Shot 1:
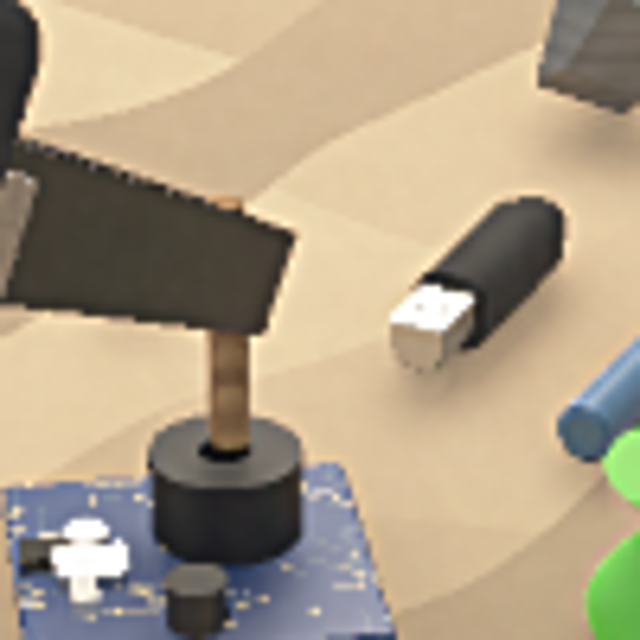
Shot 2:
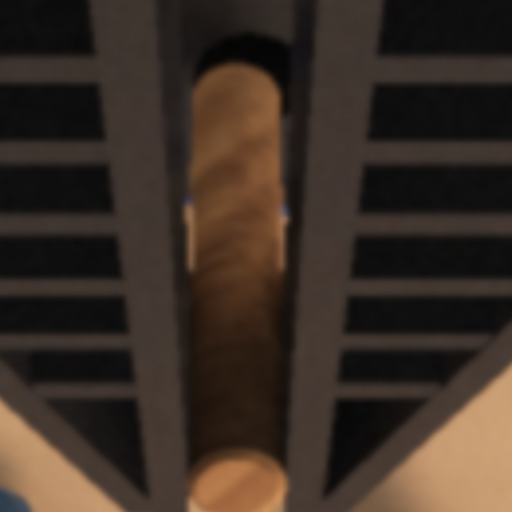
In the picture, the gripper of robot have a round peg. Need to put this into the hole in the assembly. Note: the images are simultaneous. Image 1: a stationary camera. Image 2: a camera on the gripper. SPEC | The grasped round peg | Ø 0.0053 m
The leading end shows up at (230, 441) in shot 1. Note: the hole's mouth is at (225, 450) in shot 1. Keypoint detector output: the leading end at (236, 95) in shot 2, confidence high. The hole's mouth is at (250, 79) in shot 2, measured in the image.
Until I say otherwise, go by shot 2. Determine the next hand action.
Shift the round peg 0.9 mm to the right. Then guide it straight in.
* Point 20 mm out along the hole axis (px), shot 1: (220, 314)
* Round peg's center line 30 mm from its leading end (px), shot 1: (224, 232)
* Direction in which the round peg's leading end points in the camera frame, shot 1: [-0.07, 0.81, 0.58]
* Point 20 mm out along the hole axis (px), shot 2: (251, 291)
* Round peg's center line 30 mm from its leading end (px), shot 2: (236, 434)
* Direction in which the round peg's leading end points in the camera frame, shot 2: [0.00, -0.73, 0.69]
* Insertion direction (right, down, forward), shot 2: [0.00, -0.72, 0.69]
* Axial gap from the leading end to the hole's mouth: 1.7 mm
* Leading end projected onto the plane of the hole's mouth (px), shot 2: (236, 79)
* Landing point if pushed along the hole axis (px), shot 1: (230, 452)
